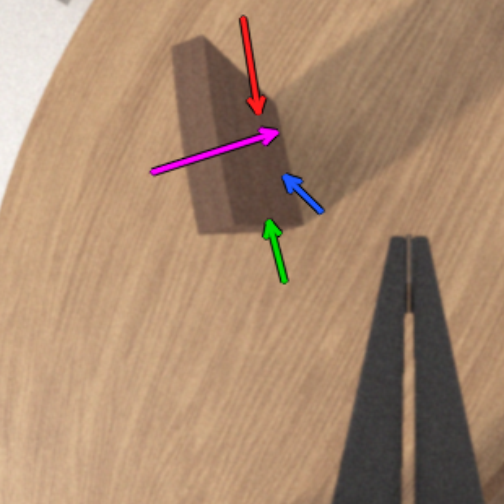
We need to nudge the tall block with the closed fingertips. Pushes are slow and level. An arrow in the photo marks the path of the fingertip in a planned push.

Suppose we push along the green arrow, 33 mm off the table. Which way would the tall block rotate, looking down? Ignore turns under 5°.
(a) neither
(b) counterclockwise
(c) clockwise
a
